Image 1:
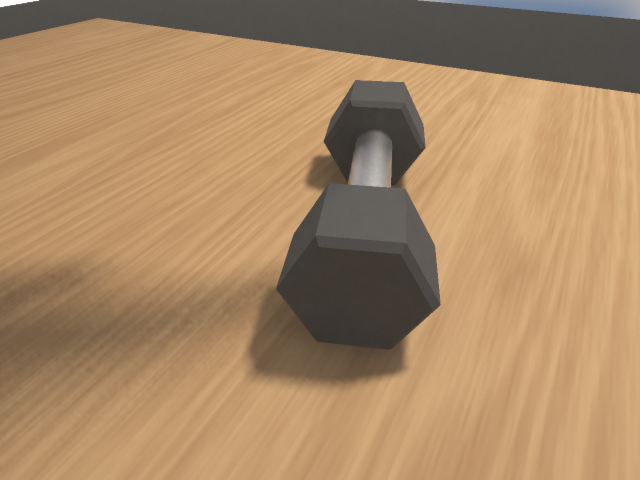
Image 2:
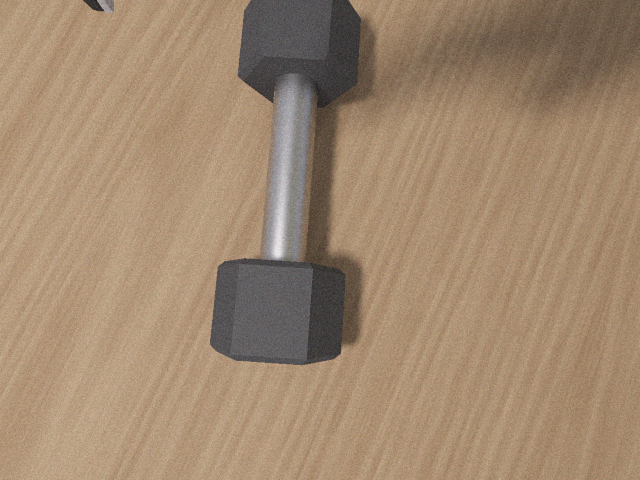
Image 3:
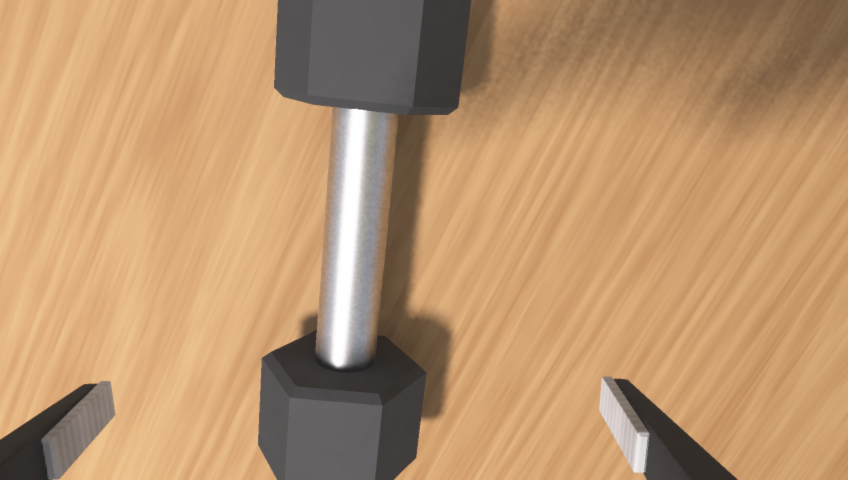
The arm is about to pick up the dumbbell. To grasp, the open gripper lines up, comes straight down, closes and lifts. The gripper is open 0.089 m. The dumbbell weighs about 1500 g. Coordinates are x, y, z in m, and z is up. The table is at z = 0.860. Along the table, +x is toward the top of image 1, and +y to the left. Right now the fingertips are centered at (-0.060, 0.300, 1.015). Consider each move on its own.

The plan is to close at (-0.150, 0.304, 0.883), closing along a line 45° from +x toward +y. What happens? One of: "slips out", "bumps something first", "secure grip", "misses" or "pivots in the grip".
slips out

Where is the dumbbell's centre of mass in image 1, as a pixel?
(369, 184)

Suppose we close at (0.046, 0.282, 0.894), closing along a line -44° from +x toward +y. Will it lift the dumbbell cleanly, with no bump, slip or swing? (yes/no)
no

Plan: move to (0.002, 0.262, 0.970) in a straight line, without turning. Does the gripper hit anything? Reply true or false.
false

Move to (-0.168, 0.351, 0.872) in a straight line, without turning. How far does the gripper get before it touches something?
About 0.128 m
